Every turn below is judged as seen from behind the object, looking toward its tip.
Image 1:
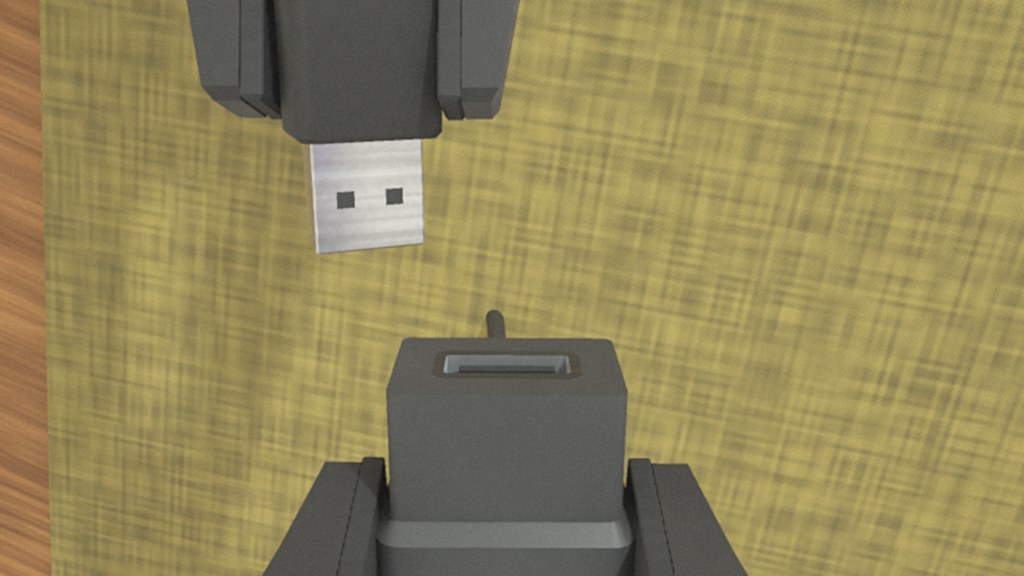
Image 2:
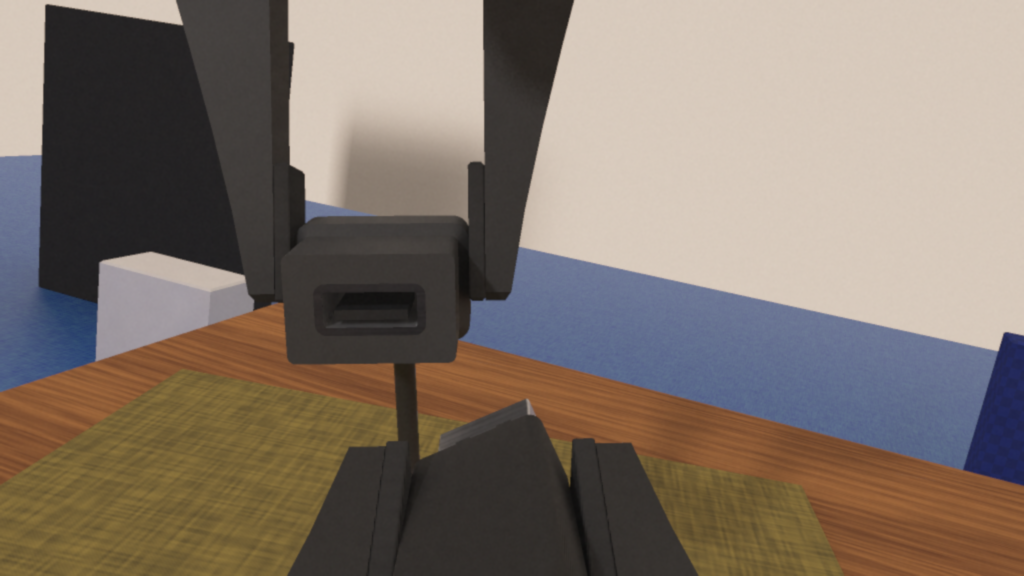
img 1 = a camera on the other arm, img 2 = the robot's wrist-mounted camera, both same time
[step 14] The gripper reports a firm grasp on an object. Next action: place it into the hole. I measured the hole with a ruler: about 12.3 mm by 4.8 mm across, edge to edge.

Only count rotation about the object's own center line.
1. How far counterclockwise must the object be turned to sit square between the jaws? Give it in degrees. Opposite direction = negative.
-23
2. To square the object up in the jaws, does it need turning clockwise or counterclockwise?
clockwise
